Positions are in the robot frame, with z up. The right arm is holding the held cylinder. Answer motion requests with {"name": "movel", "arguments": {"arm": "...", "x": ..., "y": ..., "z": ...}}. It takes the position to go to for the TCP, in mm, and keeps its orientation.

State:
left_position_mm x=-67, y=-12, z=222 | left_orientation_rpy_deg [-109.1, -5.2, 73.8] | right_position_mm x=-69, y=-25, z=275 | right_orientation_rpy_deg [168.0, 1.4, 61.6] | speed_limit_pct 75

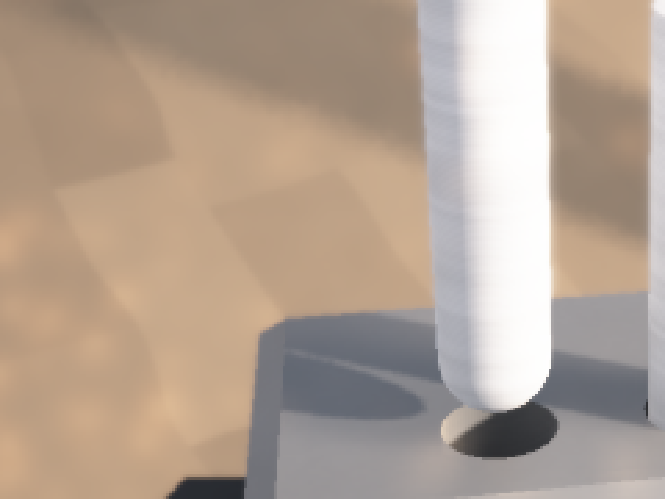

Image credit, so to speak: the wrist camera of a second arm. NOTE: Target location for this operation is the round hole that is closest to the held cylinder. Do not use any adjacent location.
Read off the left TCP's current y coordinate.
-12 mm
